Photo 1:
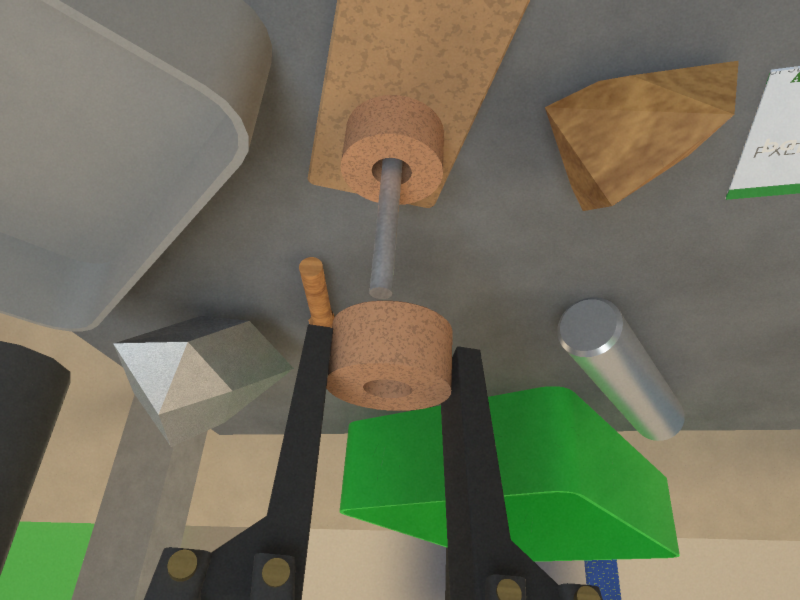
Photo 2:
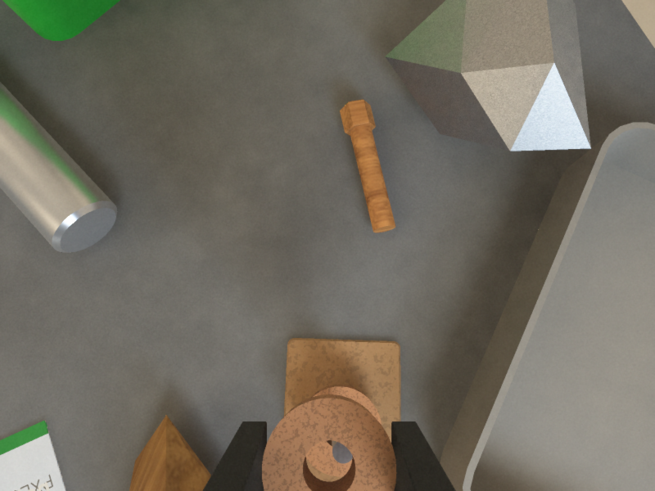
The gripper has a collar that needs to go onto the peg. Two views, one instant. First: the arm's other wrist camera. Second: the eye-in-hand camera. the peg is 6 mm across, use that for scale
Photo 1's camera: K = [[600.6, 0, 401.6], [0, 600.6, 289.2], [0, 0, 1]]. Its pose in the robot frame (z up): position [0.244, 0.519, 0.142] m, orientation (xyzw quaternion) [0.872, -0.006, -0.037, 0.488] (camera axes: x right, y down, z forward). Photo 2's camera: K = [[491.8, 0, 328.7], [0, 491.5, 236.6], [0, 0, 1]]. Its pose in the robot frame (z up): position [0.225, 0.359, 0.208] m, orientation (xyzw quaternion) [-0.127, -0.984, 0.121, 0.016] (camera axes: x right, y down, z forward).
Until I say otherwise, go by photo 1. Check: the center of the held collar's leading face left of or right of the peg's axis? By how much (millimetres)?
right, 3.8 mm
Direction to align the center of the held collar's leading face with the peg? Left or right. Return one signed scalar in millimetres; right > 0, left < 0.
-3.8
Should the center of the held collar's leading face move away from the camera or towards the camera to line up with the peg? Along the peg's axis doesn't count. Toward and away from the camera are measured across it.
towards
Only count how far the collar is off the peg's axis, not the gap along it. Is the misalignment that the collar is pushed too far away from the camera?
Yes
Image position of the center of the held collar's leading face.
(392, 329)
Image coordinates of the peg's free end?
(380, 293)
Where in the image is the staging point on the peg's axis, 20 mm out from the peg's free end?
(374, 362)
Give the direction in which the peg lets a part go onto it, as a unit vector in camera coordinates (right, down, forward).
[0.06, -0.85, 0.52]
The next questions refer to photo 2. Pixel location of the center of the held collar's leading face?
(329, 456)
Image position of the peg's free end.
(343, 451)
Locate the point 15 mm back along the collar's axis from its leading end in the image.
(329, 467)
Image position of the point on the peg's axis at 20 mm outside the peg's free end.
(345, 467)
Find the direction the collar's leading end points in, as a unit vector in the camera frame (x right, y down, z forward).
[0.00, 0.25, 0.97]
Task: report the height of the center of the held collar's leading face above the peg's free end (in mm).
9.8 mm
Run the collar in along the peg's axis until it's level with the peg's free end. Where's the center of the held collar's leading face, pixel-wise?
(329, 449)
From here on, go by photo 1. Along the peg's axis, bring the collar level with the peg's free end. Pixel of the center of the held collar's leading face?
(394, 296)
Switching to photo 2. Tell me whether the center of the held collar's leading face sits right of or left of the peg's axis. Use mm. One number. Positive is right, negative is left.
-3.9
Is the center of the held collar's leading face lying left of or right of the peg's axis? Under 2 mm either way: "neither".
left
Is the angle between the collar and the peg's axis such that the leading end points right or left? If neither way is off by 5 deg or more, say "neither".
neither
